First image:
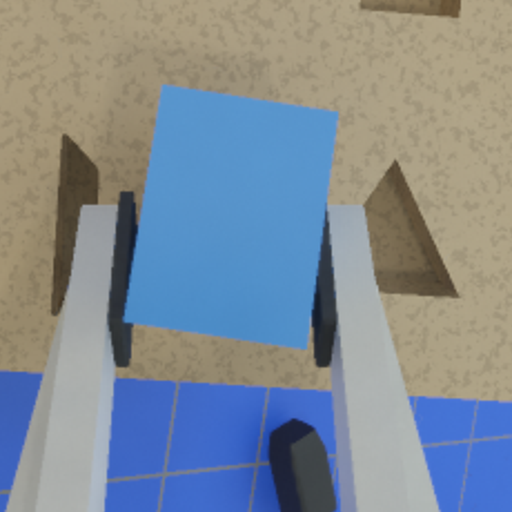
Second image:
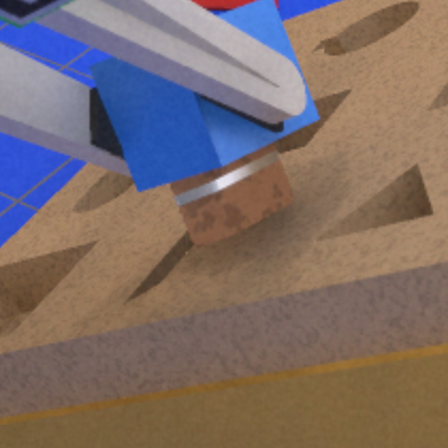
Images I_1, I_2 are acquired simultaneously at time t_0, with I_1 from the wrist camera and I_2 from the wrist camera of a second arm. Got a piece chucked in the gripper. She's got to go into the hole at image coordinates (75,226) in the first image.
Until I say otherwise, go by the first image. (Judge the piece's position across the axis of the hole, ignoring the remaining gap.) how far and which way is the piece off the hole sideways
22.3 mm right
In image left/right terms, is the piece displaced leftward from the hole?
No
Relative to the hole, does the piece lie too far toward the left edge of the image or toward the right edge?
It lies too far toward the right edge.
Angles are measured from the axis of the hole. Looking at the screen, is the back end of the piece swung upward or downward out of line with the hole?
upward
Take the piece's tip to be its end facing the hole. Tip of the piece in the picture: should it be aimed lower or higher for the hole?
higher
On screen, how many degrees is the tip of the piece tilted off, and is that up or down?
14°, down
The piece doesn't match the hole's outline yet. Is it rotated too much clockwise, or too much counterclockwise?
It's rotated too much clockwise.
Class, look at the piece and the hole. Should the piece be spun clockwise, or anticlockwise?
anticlockwise
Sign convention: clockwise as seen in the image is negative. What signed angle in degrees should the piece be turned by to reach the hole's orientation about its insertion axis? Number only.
5
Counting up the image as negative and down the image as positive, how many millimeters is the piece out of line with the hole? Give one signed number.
+1.9 mm
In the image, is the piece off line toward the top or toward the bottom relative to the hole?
Toward the bottom
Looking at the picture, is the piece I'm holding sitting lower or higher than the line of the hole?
lower
